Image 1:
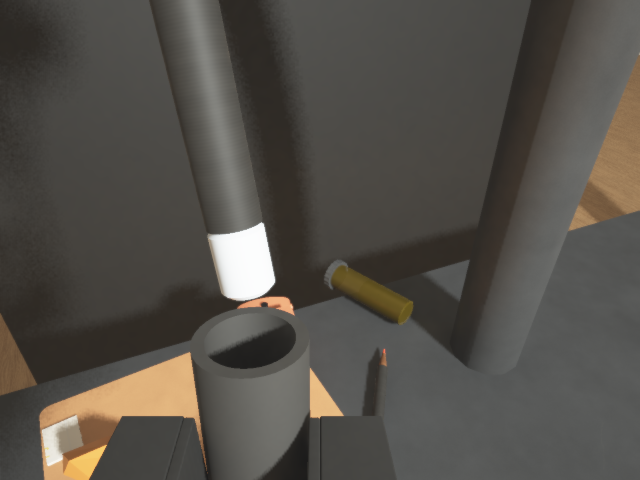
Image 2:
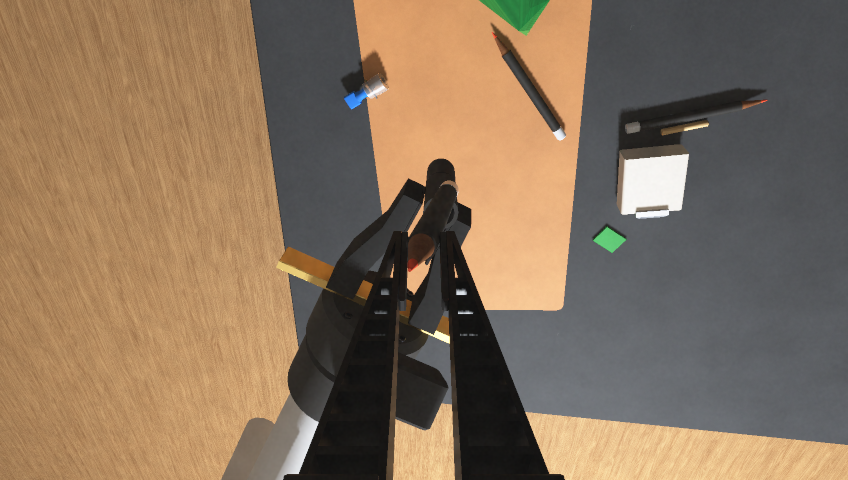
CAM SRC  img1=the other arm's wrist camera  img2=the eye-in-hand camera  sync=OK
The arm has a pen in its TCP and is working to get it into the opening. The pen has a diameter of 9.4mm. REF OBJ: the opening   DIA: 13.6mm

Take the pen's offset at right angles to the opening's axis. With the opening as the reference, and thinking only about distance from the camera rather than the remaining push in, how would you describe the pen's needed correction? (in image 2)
Further from the camera
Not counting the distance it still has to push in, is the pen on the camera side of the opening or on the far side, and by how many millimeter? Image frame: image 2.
On the camera side, 12 mm.
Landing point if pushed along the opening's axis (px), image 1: (249, 294)
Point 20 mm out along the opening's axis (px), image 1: (241, 212)
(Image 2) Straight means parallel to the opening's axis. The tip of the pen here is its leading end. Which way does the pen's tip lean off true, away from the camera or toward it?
Away
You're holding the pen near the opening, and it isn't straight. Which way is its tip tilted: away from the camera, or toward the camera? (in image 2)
away
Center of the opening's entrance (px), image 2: (440, 212)
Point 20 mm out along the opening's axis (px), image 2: (440, 227)
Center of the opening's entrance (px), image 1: (250, 338)
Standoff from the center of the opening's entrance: 1 mm
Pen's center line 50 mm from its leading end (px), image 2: (438, 211)
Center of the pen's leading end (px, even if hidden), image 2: (449, 189)
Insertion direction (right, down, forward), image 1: [0.00, 0.91, 0.41]
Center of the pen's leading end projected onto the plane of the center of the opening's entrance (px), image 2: (449, 189)
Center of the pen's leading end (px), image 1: (249, 290)
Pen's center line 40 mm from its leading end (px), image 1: (193, 43)
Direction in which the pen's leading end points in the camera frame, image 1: [0.15, 0.93, 0.34]
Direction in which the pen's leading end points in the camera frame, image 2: [0.13, -0.27, 0.95]
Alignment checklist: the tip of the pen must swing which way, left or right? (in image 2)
left
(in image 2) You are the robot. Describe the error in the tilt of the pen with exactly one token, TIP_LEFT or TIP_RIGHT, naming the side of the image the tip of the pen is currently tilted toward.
TIP_RIGHT
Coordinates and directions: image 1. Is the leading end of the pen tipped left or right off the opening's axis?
Right
